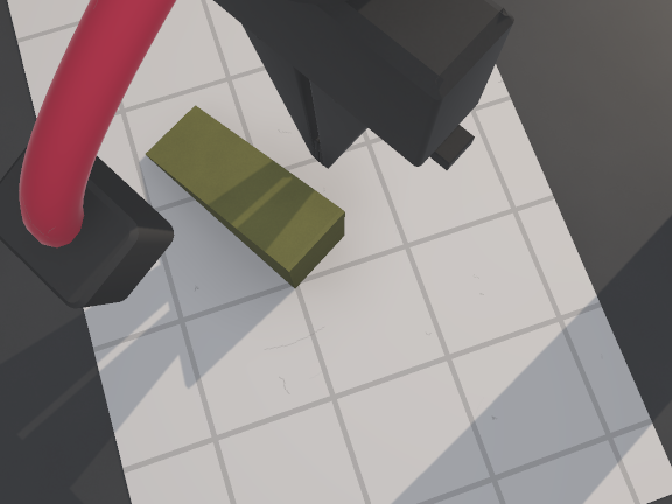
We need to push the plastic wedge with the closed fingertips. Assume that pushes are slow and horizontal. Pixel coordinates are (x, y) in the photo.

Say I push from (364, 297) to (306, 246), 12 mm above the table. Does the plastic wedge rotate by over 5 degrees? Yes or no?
No
